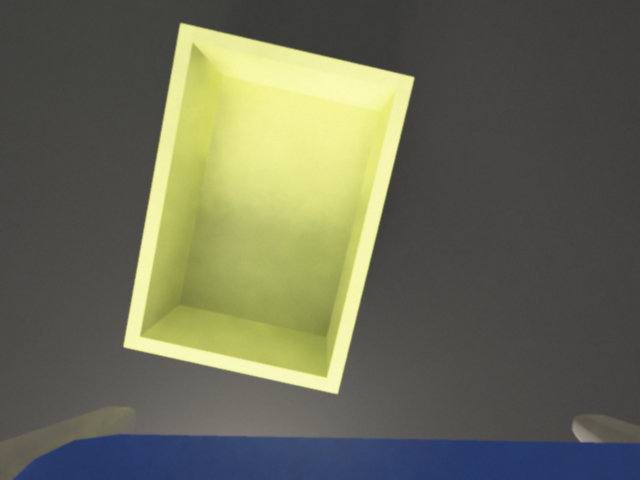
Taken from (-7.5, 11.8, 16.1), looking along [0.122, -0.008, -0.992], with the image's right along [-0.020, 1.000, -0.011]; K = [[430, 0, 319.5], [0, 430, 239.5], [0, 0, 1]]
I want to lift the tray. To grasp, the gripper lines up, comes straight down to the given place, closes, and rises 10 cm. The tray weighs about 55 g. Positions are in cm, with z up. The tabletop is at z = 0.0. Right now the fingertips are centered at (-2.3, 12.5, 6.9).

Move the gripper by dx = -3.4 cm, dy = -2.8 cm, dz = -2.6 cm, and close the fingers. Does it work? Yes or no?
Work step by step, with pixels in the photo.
Open fingertips: (73, 249) and (429, 253)
Their height above the table: 4.3 cm
Way in: clear.
Between the pads: nothing. They close 0.5 cm short of it.
Answer: No
